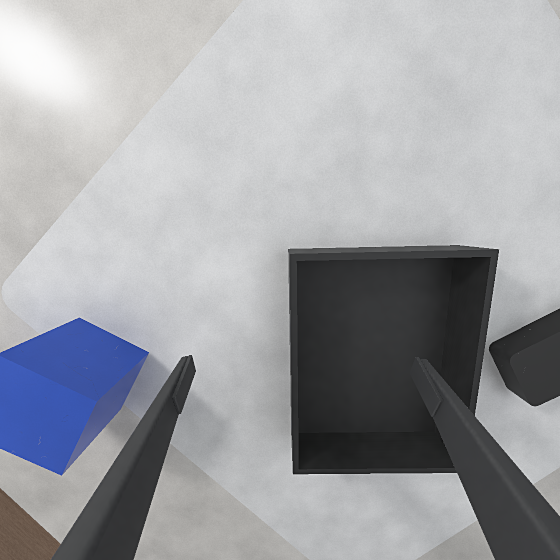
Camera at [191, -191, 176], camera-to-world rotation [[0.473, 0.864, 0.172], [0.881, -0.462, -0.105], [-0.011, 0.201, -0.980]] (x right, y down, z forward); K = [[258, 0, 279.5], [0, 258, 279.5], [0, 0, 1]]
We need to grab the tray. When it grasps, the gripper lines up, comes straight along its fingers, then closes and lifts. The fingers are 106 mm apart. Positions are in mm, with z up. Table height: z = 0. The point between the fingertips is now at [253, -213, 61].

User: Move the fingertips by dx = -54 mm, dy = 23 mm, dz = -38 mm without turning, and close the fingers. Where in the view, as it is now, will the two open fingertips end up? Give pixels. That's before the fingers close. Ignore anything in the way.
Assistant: [200, 238] and [382, 239]

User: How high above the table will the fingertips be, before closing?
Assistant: 23 mm

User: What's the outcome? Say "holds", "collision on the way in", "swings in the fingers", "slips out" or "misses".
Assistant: collision on the way in
